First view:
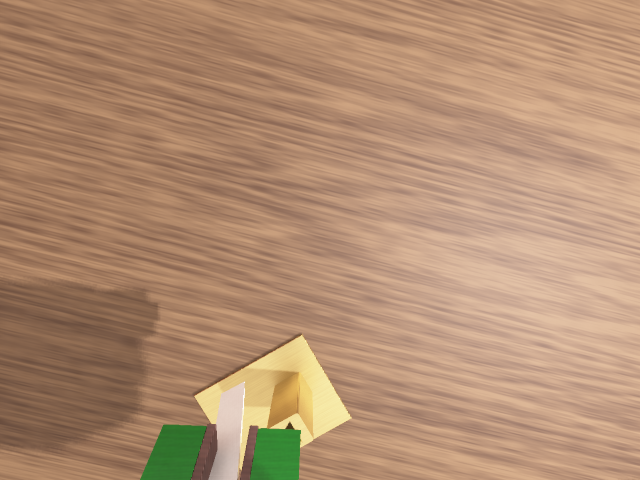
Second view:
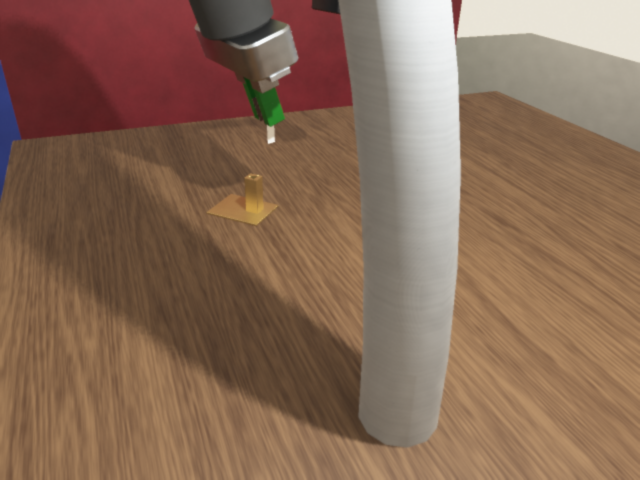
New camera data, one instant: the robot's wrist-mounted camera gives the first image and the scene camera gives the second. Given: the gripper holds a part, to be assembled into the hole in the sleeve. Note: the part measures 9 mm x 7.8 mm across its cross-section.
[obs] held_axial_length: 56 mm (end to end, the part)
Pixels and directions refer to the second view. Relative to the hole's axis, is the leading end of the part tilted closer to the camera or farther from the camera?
farther
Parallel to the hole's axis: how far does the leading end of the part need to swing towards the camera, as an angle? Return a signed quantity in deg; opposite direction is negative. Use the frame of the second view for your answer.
8
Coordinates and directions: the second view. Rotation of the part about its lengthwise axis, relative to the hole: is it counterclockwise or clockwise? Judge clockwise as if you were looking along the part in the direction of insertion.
clockwise
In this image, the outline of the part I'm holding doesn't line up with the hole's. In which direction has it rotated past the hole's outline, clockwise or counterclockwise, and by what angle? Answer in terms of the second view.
Clockwise, 33°.
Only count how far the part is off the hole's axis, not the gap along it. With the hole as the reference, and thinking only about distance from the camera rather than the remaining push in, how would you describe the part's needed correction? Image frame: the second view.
Closer to the camera
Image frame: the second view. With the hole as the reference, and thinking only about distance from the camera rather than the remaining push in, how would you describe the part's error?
Further from the camera than the target
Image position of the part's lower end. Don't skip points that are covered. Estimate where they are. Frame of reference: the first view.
(236, 392)
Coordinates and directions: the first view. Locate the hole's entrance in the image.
(289, 435)
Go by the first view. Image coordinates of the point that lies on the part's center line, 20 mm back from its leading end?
(232, 429)
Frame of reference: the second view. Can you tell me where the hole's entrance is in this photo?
(253, 177)
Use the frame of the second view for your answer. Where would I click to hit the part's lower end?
(270, 142)
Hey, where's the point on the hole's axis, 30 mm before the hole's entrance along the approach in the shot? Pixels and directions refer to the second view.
(252, 152)
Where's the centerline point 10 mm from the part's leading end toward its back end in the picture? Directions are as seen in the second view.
(269, 134)
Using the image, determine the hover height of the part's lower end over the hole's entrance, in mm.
29.3
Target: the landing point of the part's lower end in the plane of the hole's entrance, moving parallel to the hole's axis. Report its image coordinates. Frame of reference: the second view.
(270, 165)
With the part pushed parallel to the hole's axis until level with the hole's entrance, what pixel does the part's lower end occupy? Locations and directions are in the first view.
(249, 359)
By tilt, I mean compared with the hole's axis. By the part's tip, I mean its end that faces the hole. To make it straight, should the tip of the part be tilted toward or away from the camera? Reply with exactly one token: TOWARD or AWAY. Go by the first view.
AWAY
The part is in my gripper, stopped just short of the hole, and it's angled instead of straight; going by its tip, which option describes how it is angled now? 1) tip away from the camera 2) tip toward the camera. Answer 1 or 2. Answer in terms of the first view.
2
